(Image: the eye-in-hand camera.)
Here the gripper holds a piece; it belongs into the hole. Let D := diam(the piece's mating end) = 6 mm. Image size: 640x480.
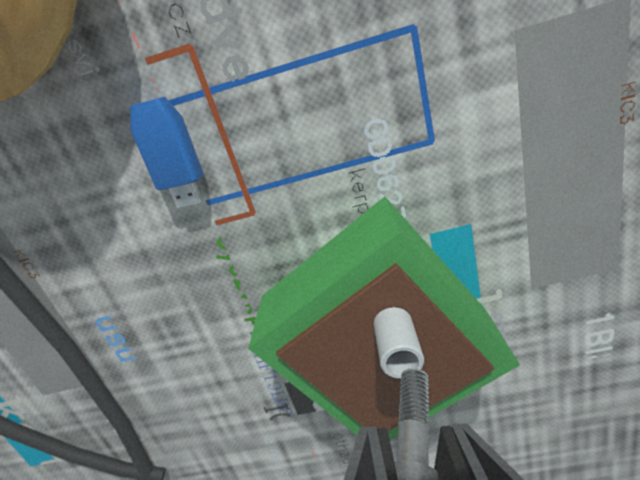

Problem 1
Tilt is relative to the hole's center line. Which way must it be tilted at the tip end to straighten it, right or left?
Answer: left

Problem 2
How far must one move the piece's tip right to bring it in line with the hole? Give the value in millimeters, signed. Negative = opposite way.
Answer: -1.9

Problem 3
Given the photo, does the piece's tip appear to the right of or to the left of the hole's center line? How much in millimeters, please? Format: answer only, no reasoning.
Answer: right, 1.9 mm

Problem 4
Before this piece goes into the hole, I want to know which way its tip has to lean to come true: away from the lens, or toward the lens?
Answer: Away from the lens

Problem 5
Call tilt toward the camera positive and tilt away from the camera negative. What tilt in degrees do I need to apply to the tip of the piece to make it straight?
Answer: -12°
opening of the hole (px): (402, 363)
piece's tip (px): (414, 375)
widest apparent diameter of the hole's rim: 33 px
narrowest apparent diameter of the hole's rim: 25 px
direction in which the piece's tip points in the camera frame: [0.20, -0.65, 0.73]
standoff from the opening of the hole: 4.1 mm
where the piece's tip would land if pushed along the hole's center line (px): (410, 361)
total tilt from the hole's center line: 19°
